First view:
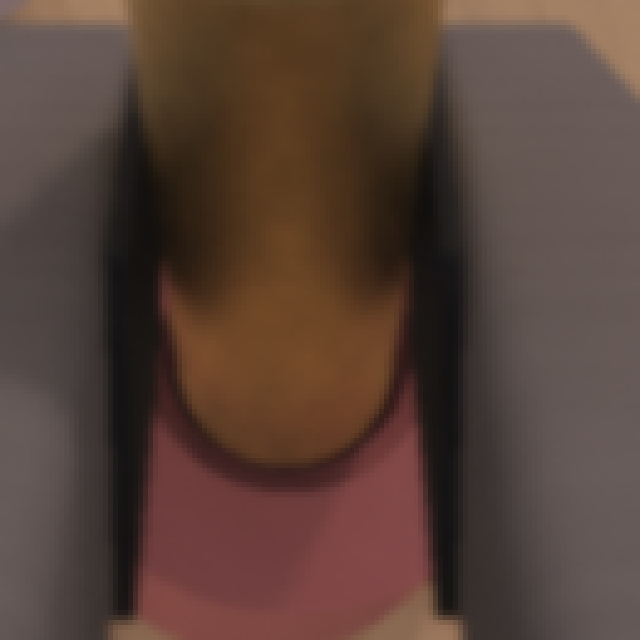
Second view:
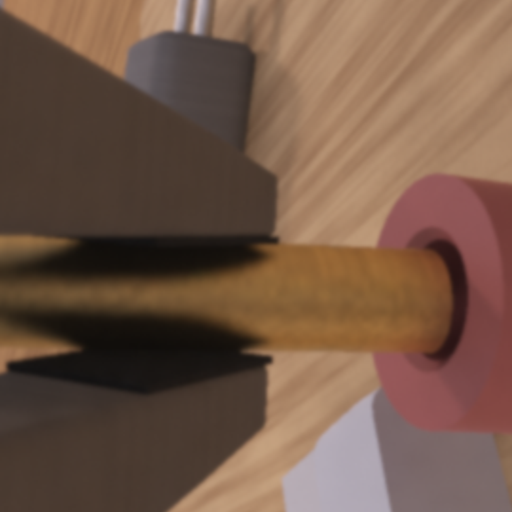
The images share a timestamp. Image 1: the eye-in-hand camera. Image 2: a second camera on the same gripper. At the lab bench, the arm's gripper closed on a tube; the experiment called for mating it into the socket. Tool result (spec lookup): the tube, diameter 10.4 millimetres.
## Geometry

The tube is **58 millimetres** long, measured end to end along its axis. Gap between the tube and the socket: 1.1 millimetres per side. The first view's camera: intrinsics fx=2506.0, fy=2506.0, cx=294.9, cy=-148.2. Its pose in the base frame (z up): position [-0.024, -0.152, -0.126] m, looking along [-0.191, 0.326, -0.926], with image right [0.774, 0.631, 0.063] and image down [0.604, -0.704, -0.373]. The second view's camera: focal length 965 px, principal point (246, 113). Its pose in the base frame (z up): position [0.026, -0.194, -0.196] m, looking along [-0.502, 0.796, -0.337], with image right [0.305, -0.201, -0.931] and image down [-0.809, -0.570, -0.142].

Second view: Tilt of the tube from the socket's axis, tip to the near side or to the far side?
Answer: near side

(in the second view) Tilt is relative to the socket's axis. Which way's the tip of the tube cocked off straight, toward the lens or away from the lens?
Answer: Toward

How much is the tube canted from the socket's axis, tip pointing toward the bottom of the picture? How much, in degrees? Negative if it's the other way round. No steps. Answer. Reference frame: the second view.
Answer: -3

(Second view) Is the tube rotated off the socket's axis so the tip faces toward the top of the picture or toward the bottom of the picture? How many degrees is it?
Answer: up, 3°

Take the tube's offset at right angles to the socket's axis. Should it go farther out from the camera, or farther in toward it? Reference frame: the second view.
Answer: Farther out from the camera, 1 mm.
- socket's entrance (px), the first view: (288, 340)
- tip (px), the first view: (285, 359)
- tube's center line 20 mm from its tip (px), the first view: (285, 235)
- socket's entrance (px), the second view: (427, 298)
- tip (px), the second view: (427, 300)
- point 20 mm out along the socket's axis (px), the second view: (247, 282)
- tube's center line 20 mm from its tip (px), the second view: (239, 295)
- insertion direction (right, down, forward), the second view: [0.93, 0.14, 0.34]
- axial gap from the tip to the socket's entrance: 1 mm
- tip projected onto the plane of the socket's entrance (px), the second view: (433, 301)
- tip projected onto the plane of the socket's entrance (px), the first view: (284, 362)

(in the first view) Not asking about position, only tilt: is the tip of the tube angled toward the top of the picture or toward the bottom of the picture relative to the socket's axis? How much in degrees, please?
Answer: down, 4°

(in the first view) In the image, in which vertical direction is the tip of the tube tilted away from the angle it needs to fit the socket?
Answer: Down
